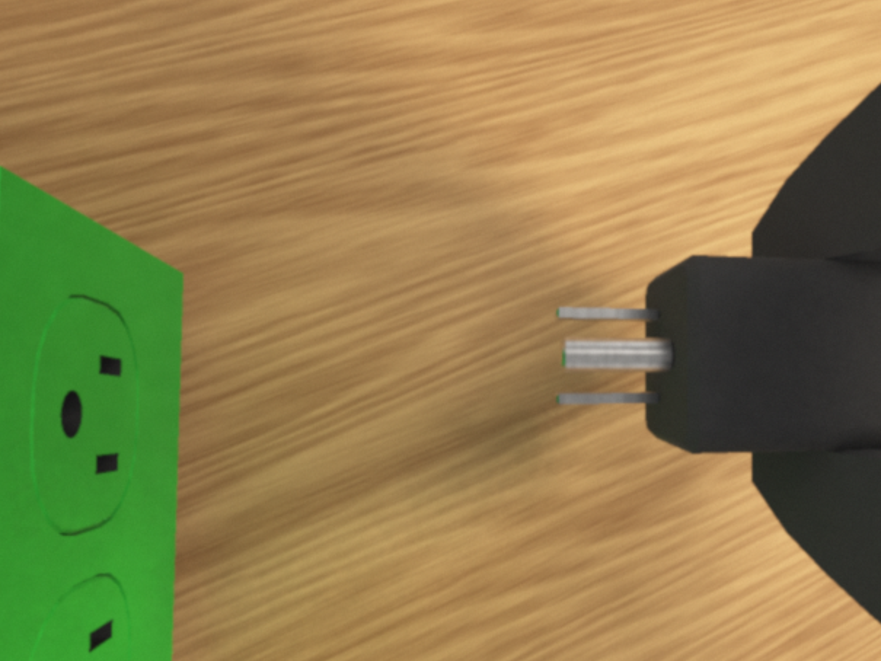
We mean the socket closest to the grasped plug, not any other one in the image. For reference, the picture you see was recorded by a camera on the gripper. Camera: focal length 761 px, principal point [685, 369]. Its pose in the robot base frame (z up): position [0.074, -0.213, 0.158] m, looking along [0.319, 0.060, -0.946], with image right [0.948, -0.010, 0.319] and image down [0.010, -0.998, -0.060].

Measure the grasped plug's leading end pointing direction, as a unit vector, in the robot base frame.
[-1.00, 0.00, -0.09]
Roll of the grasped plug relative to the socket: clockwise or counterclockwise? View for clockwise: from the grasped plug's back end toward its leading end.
Counterclockwise
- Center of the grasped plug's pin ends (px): [557, 355]
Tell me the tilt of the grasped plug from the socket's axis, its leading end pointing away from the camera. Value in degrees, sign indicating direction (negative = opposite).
5
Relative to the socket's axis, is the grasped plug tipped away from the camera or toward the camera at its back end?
Toward
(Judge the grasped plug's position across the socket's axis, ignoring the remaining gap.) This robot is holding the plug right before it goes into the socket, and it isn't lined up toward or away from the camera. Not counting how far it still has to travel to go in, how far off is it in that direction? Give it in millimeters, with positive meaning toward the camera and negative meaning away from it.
+3.8 mm
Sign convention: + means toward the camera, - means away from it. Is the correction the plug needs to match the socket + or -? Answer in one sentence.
The correction is -.
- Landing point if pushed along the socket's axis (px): [80, 347]
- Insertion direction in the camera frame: [-0.95, -0.01, -0.32]
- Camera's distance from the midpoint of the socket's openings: 12.0 cm
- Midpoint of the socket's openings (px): [92, 414]
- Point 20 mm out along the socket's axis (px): [272, 413]
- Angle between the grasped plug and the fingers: 73°
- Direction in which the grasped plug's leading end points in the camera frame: [-0.97, 0.00, -0.24]
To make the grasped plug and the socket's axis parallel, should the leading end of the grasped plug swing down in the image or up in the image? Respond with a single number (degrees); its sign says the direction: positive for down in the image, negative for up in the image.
0
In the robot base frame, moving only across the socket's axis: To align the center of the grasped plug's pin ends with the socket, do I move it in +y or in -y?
-y
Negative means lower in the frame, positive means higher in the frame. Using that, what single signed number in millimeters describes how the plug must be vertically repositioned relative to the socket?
-8.1 mm
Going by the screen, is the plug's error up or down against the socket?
The error is up on the screen.
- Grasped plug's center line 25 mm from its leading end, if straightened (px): [719, 358]
